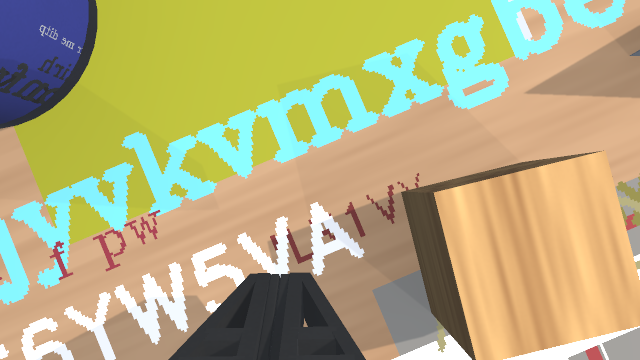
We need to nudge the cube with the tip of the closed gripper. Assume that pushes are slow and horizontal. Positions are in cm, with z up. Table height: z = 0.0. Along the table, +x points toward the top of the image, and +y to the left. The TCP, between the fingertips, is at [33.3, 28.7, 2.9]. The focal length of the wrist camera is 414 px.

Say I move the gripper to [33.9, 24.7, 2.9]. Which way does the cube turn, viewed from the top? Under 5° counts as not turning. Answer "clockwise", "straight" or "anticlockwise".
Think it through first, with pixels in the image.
The push goes from [281, 290] to [463, 262].
In the image, it goes mostly right.
The center of mass is at [503, 245]. Projected to the push's height, it's at [524, 252].
The push's line passes through the center of mass.
Pushing right, through the center of mass, slides it with almost no turn.
Answer: straight
